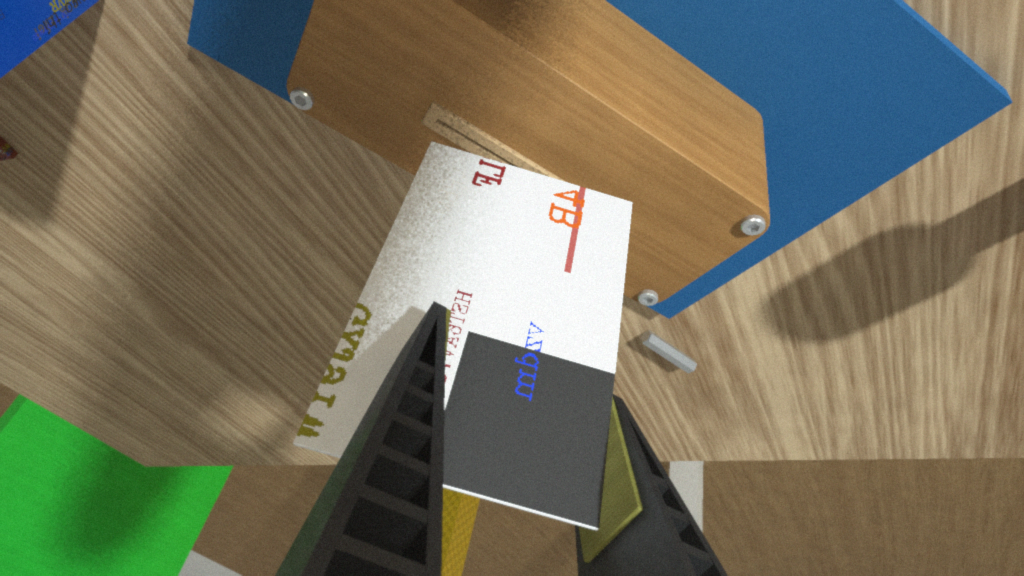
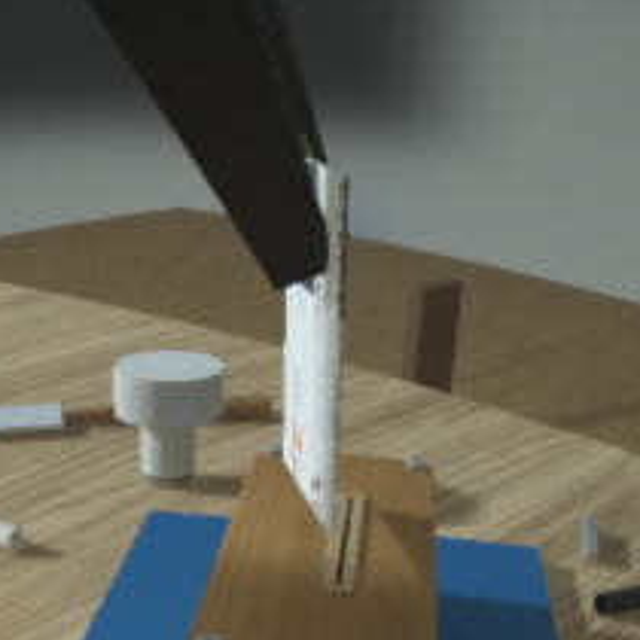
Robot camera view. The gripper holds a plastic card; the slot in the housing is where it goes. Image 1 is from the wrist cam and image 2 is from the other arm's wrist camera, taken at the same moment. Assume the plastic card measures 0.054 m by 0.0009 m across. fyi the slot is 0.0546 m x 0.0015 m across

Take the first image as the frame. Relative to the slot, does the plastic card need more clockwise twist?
Yes.
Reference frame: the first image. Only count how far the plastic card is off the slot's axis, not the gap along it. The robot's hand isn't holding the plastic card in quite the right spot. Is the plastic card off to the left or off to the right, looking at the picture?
It's off to the right.
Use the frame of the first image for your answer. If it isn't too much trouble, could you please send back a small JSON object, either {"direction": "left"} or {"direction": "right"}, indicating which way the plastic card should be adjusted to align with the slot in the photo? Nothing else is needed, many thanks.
{"direction": "left"}
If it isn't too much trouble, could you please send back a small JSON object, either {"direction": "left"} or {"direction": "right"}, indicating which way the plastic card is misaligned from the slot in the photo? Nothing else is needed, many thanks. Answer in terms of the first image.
{"direction": "right"}
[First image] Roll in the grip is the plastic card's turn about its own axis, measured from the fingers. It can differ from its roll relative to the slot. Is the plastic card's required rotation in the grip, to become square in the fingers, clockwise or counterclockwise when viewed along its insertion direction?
Clockwise
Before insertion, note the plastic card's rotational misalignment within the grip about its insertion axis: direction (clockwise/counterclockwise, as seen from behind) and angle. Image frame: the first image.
Counterclockwise, 18°
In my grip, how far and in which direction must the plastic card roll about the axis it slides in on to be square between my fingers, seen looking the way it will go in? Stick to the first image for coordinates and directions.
18° clockwise
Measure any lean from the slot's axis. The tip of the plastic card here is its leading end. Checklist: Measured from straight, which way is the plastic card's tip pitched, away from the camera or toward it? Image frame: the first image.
The tip is pitched 2° away from the camera.
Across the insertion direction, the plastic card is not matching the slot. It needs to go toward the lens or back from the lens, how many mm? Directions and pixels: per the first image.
Back from the lens, 10.2 mm.
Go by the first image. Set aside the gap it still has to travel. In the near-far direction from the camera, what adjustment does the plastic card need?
Move it farther from the camera.
